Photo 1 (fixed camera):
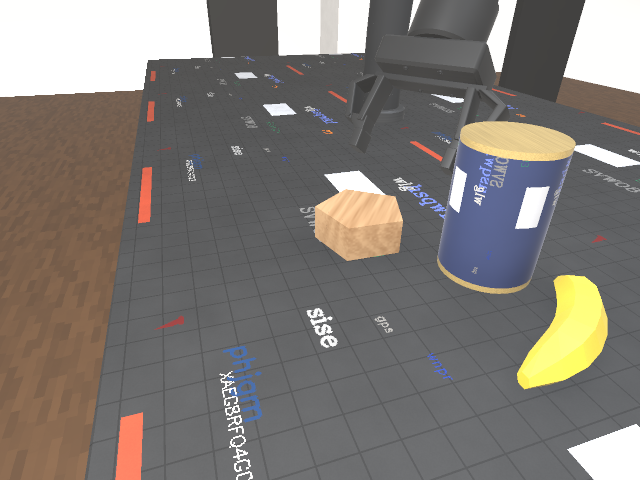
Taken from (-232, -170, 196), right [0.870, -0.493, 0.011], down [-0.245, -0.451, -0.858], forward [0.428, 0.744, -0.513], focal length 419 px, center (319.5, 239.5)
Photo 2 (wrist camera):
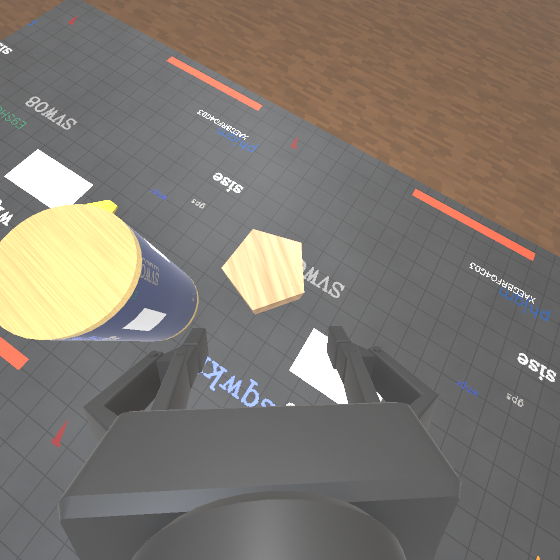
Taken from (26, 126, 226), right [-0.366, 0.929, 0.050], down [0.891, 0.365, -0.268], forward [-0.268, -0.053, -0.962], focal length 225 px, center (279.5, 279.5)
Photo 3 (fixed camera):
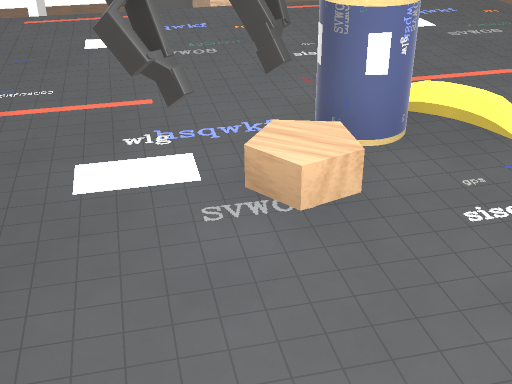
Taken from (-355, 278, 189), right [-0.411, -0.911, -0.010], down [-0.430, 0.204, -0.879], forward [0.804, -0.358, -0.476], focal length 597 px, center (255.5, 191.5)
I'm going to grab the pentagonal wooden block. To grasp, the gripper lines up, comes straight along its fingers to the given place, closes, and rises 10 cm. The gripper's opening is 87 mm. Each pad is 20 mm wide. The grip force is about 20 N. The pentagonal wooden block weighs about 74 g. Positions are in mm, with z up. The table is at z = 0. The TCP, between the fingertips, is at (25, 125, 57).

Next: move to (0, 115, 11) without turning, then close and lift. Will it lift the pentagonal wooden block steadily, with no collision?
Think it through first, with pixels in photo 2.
Open fingertips: (221, 312) and (312, 311)
Their height above the table: 11 mm
Way in: clear.
The fingers overlap it by 16 mm from their tips.
They meet a corner or a slope.
That's too steep for friction to hold.
Answer: No.

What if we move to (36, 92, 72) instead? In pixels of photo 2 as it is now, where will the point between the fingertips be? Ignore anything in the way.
(214, 337)

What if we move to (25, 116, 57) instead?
(255, 335)
